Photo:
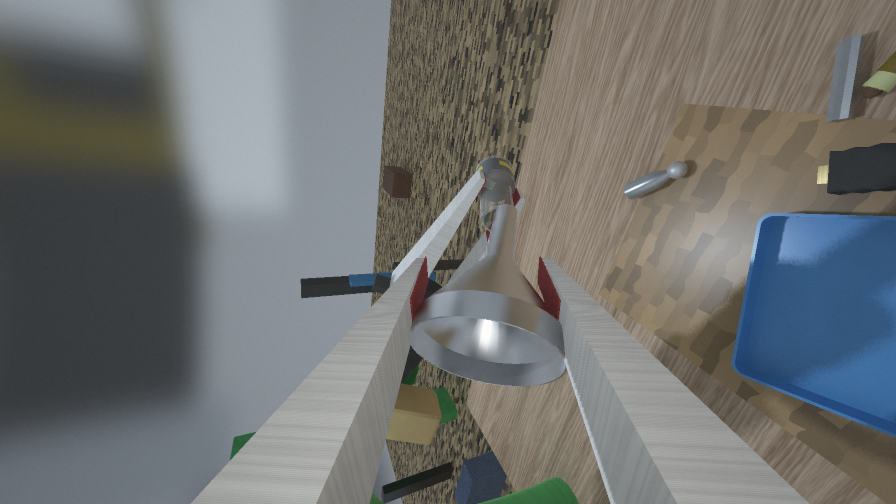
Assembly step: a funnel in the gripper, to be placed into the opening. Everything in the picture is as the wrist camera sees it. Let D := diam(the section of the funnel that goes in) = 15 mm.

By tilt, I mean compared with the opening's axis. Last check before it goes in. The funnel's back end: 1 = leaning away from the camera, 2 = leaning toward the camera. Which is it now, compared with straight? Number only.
1

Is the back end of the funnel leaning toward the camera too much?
No

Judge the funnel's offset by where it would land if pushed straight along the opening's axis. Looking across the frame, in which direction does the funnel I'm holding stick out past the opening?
To the right.

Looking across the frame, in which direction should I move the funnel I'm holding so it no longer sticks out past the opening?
To the left.

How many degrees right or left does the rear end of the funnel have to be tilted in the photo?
10° right.

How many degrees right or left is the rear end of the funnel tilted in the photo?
10° left.

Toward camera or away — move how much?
6.0 mm away from the camera.

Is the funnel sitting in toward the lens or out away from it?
in
